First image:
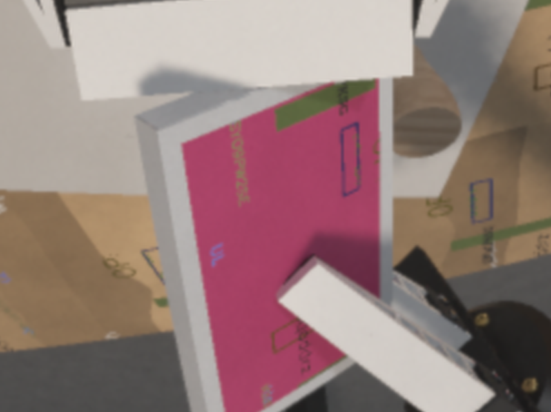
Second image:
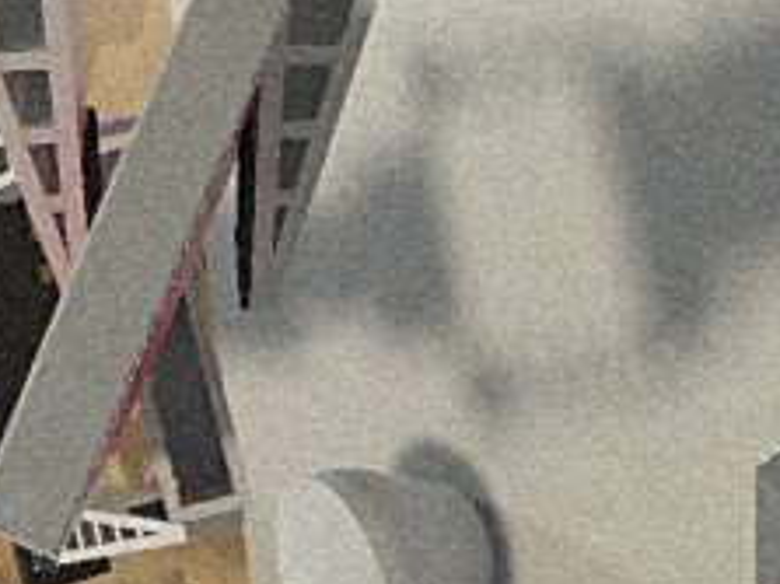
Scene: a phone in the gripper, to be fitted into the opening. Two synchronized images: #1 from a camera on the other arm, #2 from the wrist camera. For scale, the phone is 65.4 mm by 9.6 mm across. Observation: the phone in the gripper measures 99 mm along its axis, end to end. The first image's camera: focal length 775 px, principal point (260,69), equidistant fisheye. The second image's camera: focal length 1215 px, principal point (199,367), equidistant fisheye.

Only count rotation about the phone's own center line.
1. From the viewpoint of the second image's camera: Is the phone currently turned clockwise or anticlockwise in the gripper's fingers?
Clockwise

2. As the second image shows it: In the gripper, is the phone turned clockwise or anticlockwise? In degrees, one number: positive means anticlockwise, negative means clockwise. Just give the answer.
-24

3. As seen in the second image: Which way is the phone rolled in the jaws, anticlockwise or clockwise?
Clockwise
